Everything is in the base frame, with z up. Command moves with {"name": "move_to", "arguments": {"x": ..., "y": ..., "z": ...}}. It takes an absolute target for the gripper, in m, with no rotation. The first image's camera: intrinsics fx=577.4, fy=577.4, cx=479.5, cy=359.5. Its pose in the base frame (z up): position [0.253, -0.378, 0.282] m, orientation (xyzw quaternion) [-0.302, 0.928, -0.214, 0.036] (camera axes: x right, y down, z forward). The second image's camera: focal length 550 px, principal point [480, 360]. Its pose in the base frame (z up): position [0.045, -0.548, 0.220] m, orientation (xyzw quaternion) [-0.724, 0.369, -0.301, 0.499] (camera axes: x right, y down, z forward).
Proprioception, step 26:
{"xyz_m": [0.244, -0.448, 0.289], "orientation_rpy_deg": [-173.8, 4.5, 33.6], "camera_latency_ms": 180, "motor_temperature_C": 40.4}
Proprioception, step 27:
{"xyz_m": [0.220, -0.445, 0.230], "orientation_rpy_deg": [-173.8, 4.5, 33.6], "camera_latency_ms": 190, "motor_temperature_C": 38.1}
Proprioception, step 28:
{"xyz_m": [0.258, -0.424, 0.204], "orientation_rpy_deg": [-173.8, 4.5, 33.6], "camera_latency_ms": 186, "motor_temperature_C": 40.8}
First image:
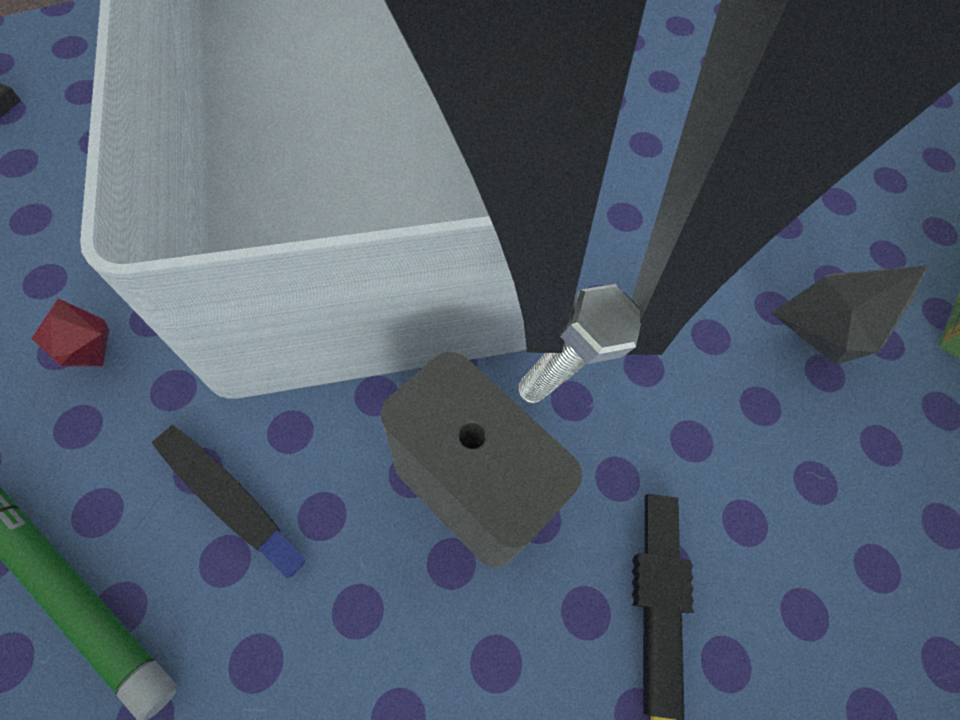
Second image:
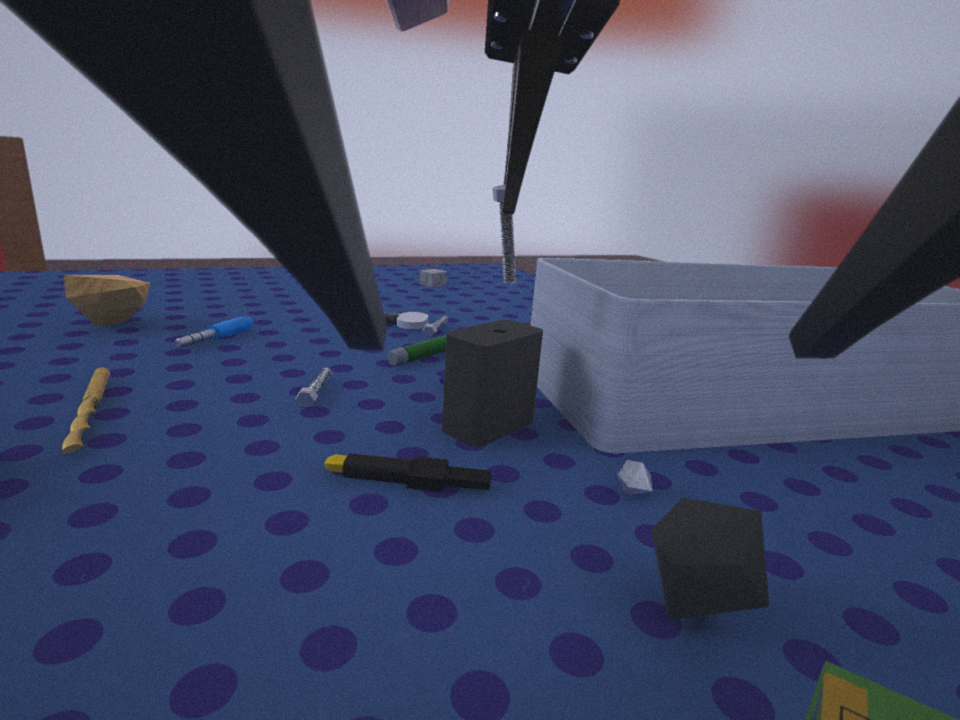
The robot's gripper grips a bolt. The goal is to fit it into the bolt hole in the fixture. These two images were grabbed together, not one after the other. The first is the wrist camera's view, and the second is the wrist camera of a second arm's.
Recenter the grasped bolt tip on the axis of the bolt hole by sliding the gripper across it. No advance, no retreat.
{"name": "move_to", "arguments": {"x": 0.266, "y": -0.416, "z": 0.204}}
